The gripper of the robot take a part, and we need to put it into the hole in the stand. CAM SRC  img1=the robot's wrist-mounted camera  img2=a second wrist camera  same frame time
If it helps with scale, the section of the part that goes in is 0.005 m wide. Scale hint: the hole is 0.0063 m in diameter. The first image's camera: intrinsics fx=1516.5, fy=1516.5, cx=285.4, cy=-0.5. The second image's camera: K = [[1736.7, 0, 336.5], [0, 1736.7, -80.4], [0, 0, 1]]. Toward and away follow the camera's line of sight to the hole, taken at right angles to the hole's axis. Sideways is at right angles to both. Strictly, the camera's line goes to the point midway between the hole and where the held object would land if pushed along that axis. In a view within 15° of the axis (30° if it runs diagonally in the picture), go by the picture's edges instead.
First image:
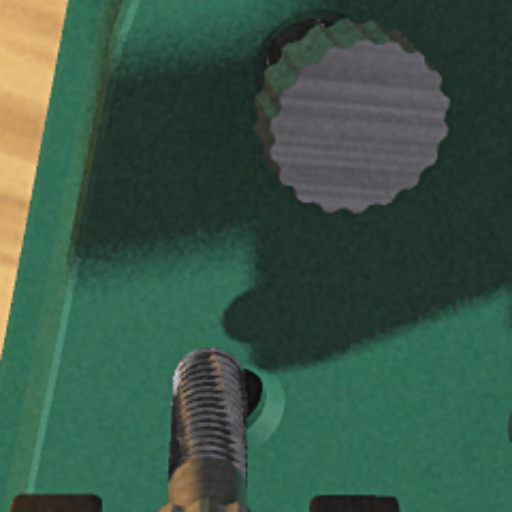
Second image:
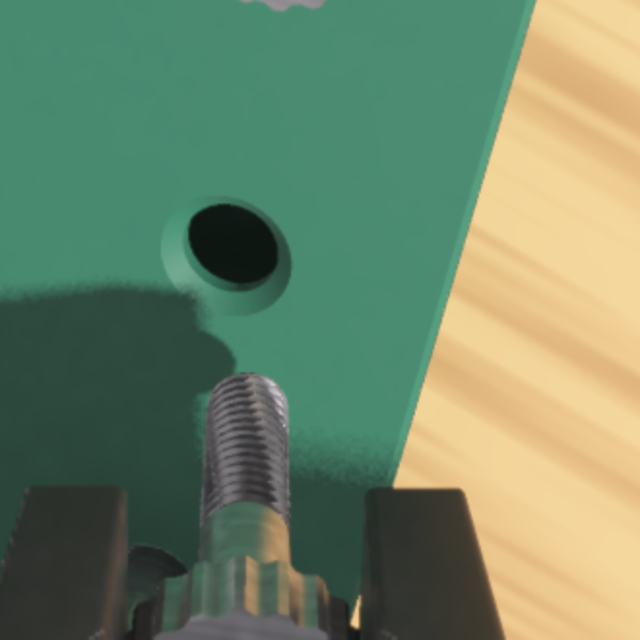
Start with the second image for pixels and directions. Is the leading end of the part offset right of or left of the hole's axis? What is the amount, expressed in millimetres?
Right, 5.3 mm
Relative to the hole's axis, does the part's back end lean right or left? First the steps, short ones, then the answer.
Tip at (247, 404)
10 mm back along its center line: (245, 514)
If it were straight, that would be at (198, 508)
The difference has a component of 43.9 px right
At about 18.13 px/mm, that's 43.9 / 18.13 = 2.4 mm
Its back end leans asin(2.4 / 10) = 14° that way, so its tip points left
Answer: Right
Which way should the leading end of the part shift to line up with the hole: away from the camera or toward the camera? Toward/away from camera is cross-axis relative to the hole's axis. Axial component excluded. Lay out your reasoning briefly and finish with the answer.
The second image: tip at (247, 404), hole at (225, 256)
The first image: tip at (209, 376), hole at (229, 411)
Let g be the gap along the axis, d the offset away from the second image's camera, and s the offset to the right in the second image
s ≈ 5.3 mm
In the second image it looks 7.0 mm out along the axis: 0.56 g + 0.83 d - 0.04 s = 7.0
In the first image it looks -2.7 mm out along the axis: 0.63 g - 0.57 d - 0.53 s = -2.7
Solving: g = 5.0 mm, d = 5.3 mm
Answer: Toward
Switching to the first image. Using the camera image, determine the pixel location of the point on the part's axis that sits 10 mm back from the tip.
(207, 469)
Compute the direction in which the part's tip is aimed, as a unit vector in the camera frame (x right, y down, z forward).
[-0.04, -0.35, 0.94]
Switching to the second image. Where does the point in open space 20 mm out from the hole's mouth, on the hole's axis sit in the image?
(117, 449)
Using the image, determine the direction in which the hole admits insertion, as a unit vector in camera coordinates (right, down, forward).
[0.22, -0.32, 0.92]
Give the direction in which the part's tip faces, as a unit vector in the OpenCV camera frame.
[-0.04, -0.35, 0.94]
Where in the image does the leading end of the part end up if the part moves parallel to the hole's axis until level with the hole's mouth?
(268, 359)
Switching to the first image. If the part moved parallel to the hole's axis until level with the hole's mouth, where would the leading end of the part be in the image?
(192, 336)
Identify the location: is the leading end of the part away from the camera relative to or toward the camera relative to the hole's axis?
Toward
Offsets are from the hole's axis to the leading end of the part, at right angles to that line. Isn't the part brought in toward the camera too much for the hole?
Yes
